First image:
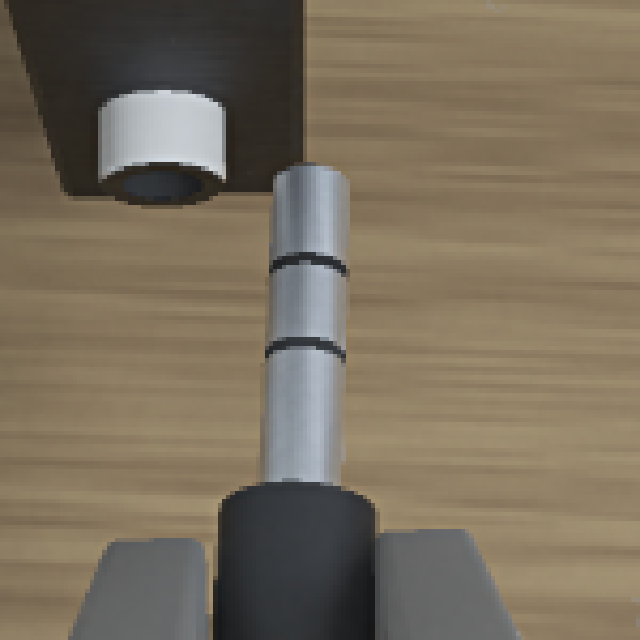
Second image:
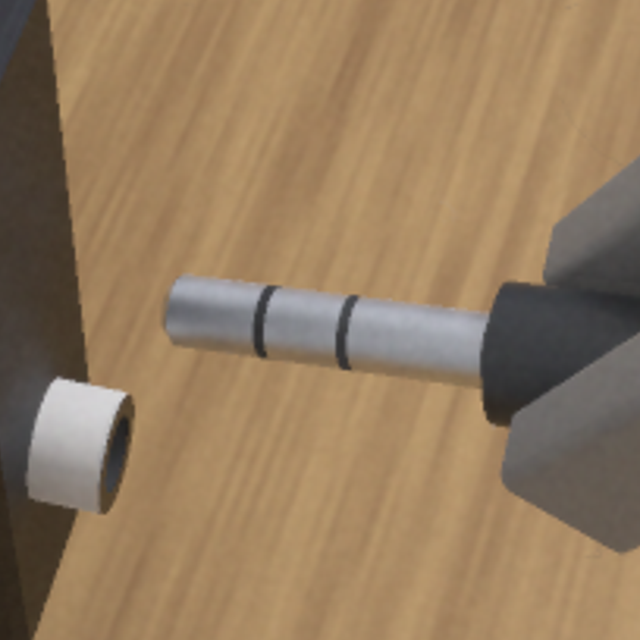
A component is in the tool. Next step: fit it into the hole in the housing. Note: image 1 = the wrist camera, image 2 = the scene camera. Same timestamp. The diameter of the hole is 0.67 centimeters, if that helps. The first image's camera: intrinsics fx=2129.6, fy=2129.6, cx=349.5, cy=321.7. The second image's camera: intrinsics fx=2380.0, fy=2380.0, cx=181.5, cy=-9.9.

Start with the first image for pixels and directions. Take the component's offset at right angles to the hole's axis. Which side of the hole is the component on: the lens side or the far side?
the lens side
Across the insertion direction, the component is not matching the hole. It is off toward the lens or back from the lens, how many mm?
Toward the lens, 5 mm.
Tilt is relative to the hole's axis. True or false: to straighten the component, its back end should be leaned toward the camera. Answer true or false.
false
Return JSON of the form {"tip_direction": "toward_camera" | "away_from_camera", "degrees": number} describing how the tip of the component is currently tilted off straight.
{"tip_direction": "away_from_camera", "degrees": 12}
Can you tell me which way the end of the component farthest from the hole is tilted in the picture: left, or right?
Left
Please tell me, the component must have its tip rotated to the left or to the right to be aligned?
To the left.
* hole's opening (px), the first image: (162, 185)
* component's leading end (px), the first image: (312, 177)
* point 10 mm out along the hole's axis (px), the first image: (164, 298)
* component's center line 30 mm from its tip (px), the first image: (298, 514)
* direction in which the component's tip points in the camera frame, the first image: [0.03, -0.87, 0.48]
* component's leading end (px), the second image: (171, 309)
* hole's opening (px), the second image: (116, 453)
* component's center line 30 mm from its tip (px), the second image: (501, 353)
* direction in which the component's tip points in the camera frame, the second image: [-0.92, -0.07, 0.39]
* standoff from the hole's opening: 2 mm
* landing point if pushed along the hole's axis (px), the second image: (153, 305)
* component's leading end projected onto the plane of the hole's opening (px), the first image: (311, 159)
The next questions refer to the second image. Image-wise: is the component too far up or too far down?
Too far up
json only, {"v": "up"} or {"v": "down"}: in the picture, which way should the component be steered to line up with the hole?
{"v": "down"}
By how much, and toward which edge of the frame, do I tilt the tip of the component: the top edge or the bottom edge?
3° toward the top edge
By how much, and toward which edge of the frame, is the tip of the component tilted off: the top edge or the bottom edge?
3° toward the bottom edge
